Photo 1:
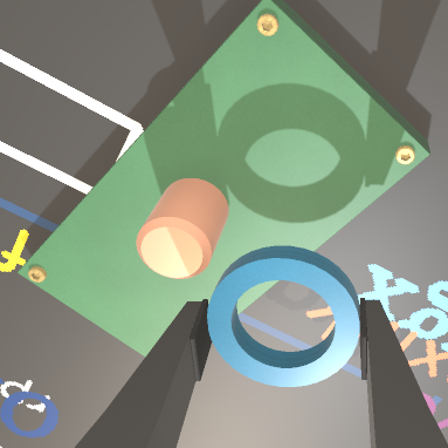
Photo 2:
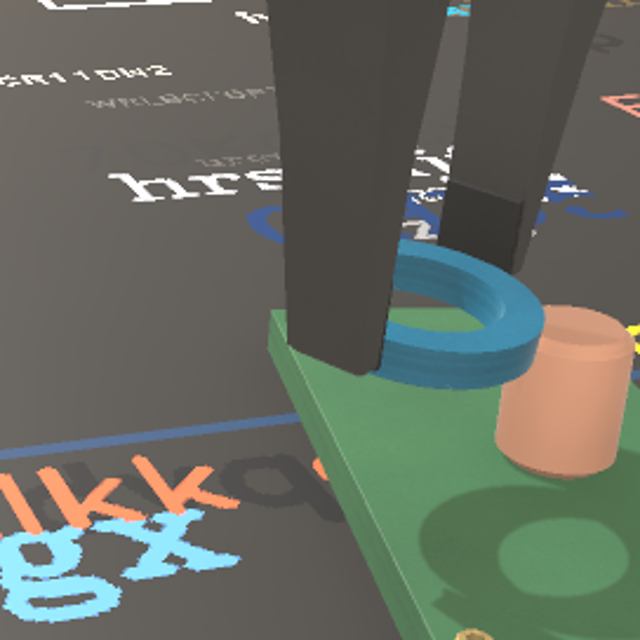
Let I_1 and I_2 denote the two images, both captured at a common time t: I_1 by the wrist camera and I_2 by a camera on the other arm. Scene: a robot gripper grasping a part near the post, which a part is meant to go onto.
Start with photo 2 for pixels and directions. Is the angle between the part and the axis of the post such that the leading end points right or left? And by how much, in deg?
6° left

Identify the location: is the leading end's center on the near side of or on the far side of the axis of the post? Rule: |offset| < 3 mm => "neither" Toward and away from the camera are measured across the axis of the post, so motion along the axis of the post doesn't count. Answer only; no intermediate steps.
Near side

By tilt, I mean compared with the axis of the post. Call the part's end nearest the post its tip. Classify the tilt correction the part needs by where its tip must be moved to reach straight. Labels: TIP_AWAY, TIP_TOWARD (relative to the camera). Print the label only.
TIP_TOWARD
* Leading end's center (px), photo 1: [286, 310]
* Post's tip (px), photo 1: [171, 252]
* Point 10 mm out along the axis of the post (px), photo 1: [160, 275]
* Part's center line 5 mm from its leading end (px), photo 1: [284, 321]
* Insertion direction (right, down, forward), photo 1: [0.03, -0.46, 0.89]
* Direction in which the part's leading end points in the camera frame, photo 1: [0.04, -0.35, 0.93]
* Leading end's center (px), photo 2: [409, 327]
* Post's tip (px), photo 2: [574, 325]
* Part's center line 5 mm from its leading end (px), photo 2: [416, 301]
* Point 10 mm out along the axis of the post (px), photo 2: [583, 273]
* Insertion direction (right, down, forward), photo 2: [-0.01, 0.92, 0.40]
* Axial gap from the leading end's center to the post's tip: 5.2 mm
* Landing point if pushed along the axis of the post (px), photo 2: [406, 355]
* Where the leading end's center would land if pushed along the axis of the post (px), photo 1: [289, 298]

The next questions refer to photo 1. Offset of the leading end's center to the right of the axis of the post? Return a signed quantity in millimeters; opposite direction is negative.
+35.5

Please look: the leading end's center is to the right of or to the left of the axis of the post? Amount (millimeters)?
35.5 mm right
